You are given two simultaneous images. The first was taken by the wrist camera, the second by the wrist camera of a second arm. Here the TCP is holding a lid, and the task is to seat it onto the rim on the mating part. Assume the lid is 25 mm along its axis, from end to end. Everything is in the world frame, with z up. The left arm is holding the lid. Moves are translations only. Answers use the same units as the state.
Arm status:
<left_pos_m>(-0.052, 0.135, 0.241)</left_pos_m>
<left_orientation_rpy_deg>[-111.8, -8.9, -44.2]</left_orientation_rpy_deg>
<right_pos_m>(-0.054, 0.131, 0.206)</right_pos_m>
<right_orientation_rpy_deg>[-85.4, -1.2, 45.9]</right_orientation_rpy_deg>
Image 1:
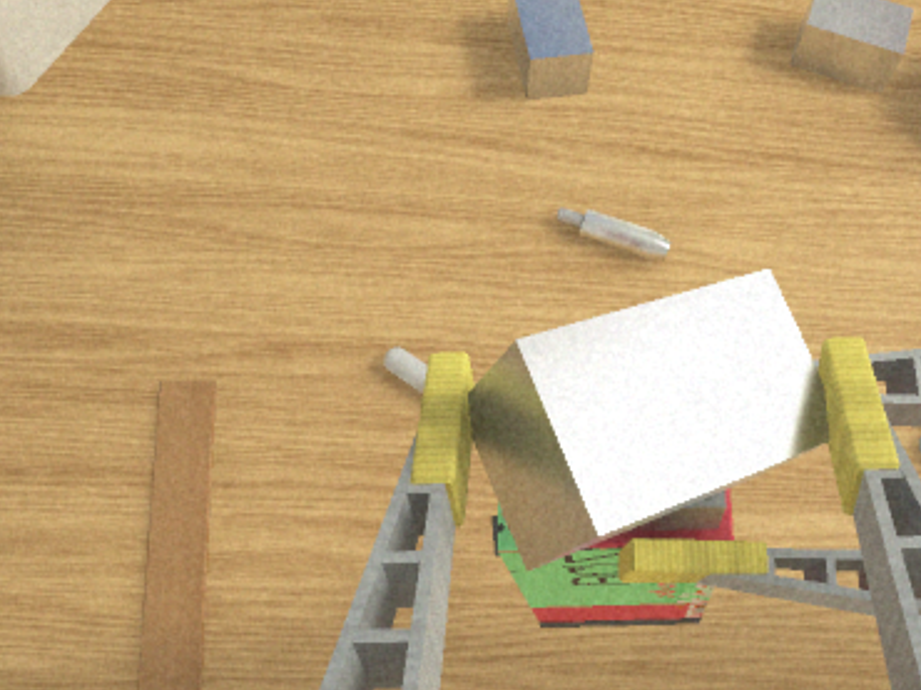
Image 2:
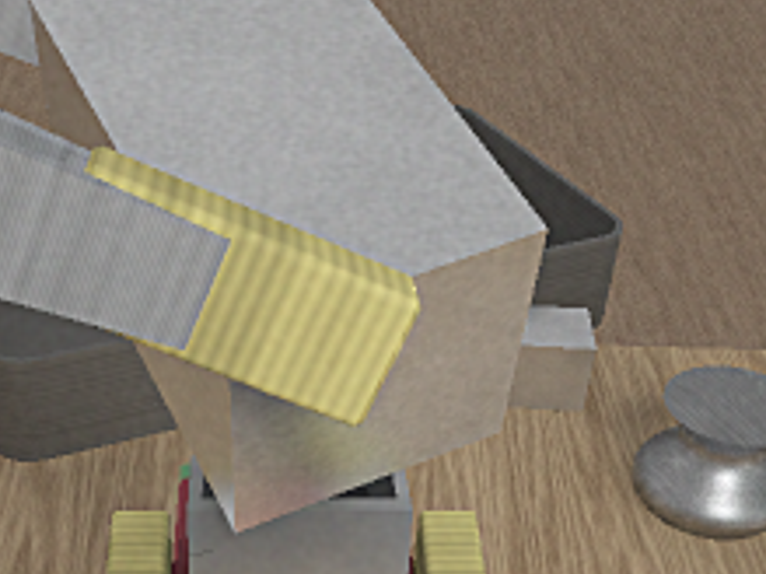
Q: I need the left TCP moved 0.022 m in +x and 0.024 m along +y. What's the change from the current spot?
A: (0.022, 0.024, 0.000)
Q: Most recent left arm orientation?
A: [-111.8, -8.9, -44.2]
